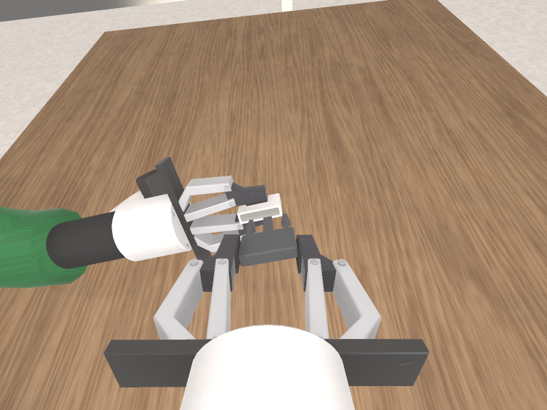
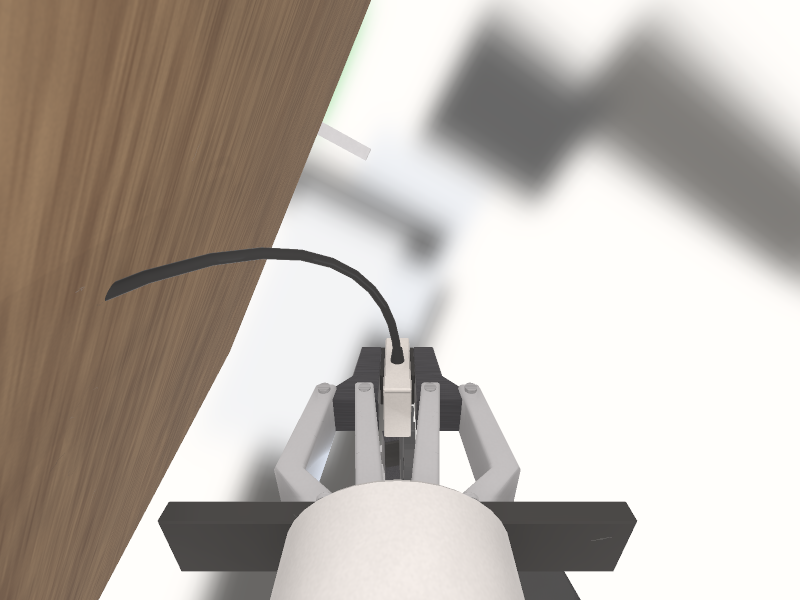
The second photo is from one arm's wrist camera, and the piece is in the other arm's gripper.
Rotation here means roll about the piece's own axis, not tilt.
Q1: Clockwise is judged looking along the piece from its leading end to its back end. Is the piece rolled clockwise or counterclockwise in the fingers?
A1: Clockwise
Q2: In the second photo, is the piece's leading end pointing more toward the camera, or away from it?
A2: Toward
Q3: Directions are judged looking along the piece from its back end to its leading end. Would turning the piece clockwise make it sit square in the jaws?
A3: Yes
